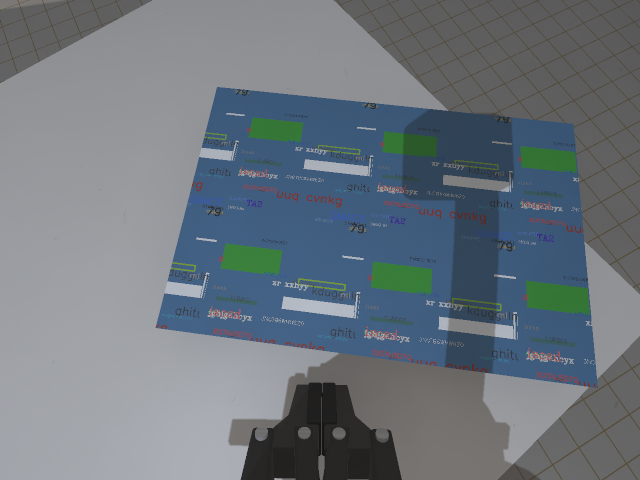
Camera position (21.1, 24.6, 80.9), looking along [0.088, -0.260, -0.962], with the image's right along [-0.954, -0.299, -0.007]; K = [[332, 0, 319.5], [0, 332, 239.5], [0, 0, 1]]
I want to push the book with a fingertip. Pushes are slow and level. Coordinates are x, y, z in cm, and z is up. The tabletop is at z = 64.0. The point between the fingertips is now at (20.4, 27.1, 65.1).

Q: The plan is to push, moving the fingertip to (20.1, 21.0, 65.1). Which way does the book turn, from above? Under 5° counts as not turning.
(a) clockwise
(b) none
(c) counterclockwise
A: b

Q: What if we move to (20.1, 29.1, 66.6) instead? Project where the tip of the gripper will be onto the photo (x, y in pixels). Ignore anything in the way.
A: (312, 462)
